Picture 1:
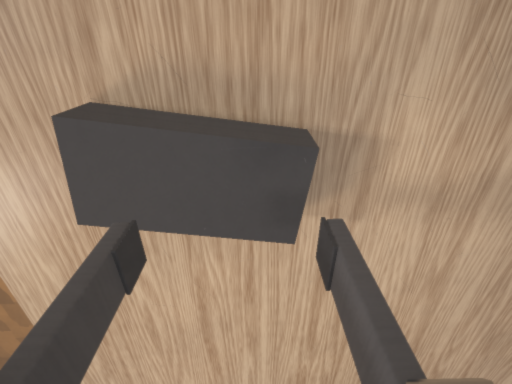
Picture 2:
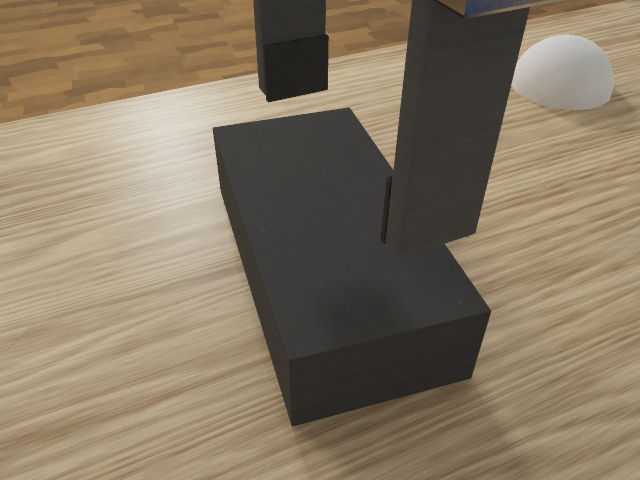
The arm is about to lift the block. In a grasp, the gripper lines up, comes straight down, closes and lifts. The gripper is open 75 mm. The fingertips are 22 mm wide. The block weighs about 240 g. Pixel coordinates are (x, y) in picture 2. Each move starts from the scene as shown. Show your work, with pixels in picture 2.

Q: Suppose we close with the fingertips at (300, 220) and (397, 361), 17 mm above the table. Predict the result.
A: Way in: a finger hits the block at (436, 318).
Answer: A finger hits the block on the way in.

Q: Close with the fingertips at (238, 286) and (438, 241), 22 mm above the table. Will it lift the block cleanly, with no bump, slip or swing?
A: Way in: clear.
The fingers overlap it by 12 mm from their tips.
Width at the pads: 62 mm
Once gripped, the pads press on it head-on.
Weight: about 240 g
Center of mass: (326, 237), 20 mm horizontally from the middle of where it's gripped
The pads can hold that.
Answer: Yes.

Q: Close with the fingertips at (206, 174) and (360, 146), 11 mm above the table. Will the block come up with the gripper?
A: Way in: clear.
The fingers overlap it by 23 mm from their tips.
Width at the pads: 61 mm
Once gripped, the pads press on it head-on.
Weight: about 240 g
Center of mass: (326, 237), 62 mm horizontally from the middle of where it's gripped
The pads can hold that.
Answer: Yes
